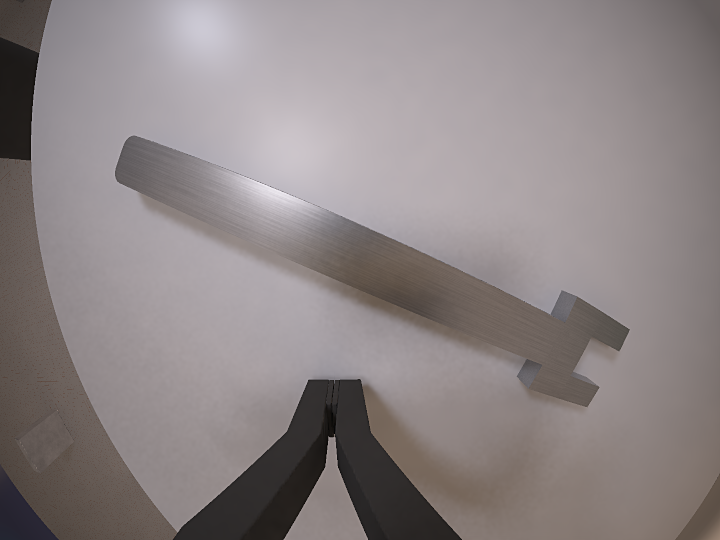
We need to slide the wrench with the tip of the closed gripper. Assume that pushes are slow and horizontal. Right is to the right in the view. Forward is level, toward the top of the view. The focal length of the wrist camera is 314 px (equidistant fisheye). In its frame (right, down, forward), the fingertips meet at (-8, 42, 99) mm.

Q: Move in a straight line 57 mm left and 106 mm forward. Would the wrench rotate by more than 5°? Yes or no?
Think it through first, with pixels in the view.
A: The push goes from (335, 396) to (168, 87).
In the view, it goes mostly up.
The center of mass is at (423, 283).
The push's line passes left of the center of mass.
Pushing up, left of the center of mass, turns it clockwise.
Answer: Yes

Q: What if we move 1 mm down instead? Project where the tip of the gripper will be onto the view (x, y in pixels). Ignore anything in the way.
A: (335, 395)

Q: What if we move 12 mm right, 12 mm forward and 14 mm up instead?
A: (375, 388)
